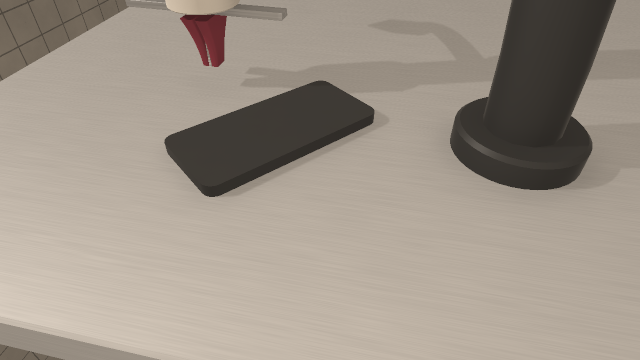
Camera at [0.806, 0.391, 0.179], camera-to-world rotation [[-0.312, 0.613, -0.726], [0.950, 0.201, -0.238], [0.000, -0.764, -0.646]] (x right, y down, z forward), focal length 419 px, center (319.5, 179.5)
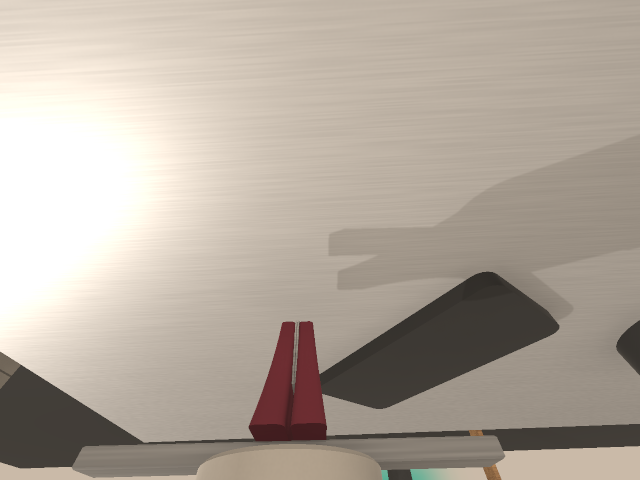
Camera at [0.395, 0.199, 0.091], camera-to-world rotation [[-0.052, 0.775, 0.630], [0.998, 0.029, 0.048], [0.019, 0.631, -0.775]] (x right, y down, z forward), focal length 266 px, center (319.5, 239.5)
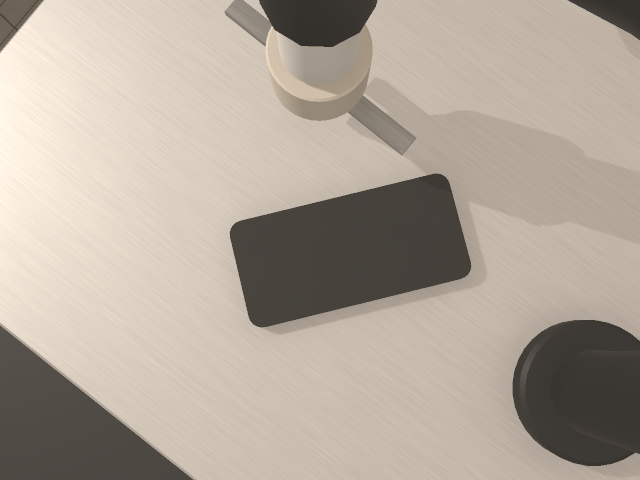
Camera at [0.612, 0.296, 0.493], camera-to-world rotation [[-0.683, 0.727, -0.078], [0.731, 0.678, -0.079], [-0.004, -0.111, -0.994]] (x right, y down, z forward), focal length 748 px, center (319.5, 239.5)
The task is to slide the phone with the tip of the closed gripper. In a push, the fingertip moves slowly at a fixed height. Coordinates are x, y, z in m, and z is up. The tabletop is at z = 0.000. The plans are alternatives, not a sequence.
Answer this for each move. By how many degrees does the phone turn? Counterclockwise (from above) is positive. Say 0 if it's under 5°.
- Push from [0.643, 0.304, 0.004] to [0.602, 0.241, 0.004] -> -31
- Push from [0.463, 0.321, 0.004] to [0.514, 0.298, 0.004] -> 0
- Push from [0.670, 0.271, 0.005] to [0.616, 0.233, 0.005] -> -19
